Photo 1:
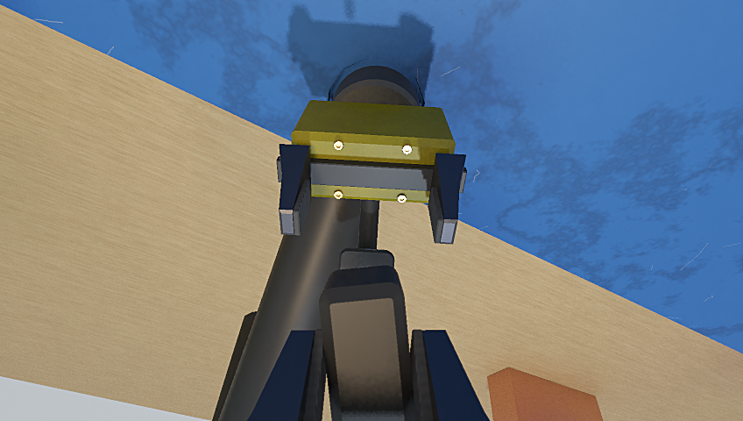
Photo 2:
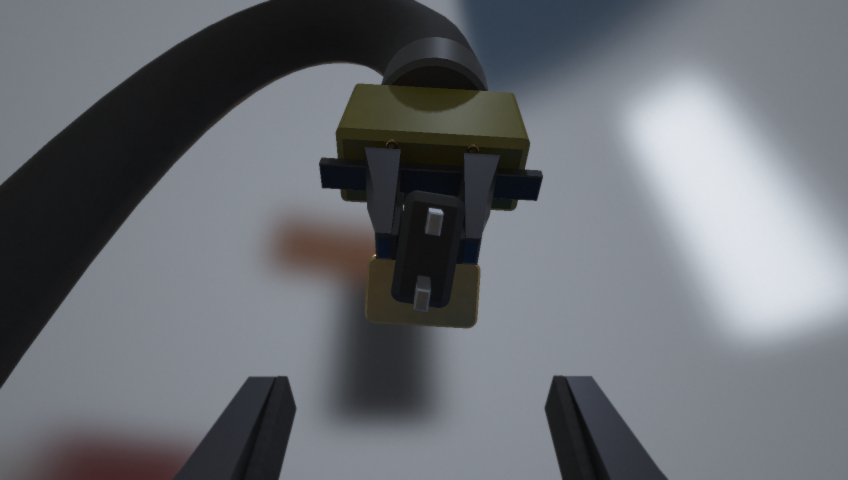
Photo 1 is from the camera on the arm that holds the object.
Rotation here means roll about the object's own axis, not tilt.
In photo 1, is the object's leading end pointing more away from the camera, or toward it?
away
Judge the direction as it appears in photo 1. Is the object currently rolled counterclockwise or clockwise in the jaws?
counterclockwise
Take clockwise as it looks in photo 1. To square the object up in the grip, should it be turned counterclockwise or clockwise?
clockwise
